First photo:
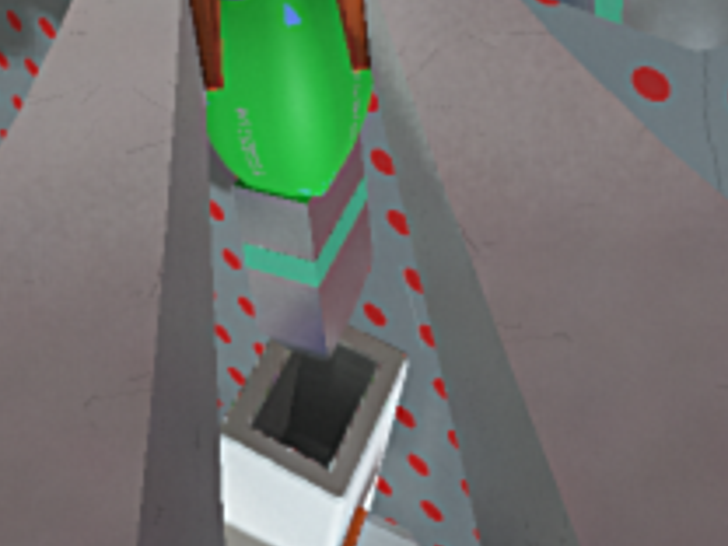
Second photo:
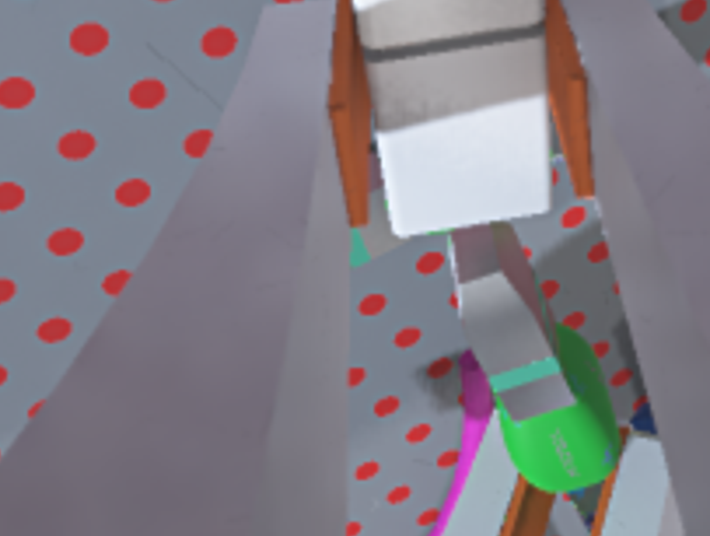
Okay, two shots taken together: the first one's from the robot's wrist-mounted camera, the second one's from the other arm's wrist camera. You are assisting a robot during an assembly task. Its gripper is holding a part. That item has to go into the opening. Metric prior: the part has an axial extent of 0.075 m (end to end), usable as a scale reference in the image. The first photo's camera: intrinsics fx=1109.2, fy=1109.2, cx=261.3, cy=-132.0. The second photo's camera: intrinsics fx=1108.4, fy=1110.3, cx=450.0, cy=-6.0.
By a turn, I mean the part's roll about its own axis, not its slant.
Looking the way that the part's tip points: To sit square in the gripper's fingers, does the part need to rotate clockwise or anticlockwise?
Anticlockwise

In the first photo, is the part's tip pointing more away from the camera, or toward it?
Away
